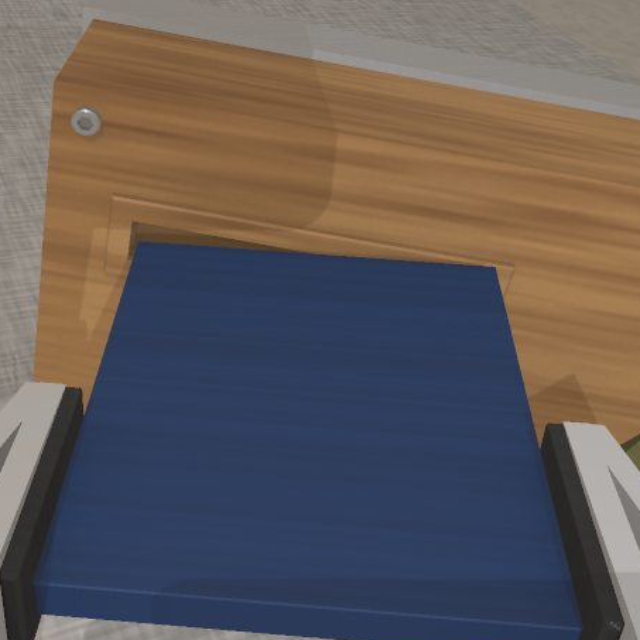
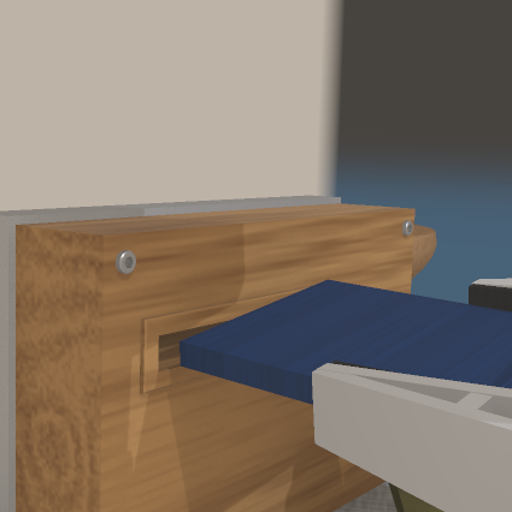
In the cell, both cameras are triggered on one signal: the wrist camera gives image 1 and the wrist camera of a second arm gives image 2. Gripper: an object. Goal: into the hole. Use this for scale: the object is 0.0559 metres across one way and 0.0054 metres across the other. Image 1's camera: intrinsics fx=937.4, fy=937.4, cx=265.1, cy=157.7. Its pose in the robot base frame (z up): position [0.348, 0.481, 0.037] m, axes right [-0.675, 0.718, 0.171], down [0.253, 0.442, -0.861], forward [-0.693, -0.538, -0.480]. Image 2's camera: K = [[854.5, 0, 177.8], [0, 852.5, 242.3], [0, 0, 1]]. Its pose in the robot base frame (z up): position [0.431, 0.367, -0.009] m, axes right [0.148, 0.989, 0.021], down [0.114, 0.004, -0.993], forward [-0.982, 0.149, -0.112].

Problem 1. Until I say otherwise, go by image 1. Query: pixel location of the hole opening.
x=305, y=271
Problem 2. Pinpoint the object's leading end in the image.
x=314, y=266
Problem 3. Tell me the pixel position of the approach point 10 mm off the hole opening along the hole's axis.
x=304, y=309
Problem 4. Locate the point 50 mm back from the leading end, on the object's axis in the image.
x=306, y=537
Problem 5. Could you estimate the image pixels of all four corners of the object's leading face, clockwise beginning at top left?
x=138, y=240, x=495, y=266, x=489, y=293, x=139, y=267
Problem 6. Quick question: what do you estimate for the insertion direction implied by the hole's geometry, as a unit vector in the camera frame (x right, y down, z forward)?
[0.06, -0.48, 0.88]
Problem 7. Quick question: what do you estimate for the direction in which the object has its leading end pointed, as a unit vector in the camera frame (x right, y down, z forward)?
[0.06, -0.51, 0.86]
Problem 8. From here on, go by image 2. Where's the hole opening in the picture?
x=244, y=333
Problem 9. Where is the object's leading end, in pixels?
x=260, y=318
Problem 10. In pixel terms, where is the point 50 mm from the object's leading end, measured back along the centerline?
x=474, y=366
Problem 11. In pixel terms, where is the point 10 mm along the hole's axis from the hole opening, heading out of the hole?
x=280, y=340
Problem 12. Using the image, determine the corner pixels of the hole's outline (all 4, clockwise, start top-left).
x=158, y=335, x=314, y=301, x=313, y=330, x=158, y=372
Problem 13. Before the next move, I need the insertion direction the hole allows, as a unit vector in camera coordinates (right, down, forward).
[-0.75, -0.09, 0.66]
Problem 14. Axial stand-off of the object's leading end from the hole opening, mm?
3.8 mm
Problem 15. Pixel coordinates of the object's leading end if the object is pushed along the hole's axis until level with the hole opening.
x=247, y=315
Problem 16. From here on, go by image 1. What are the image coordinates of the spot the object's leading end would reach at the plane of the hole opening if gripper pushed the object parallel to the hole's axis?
x=314, y=253
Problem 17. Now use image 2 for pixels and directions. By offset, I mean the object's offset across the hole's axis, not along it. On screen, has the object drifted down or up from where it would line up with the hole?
Up
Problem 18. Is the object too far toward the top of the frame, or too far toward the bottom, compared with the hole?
Too far toward the top
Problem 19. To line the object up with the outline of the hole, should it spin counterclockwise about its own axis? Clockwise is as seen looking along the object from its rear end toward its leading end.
no
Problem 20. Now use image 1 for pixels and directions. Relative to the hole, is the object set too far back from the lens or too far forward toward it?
Too far forward toward the lens, 3.8 mm.
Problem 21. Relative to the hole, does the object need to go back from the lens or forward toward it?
Back from the lens, 3.8 mm.
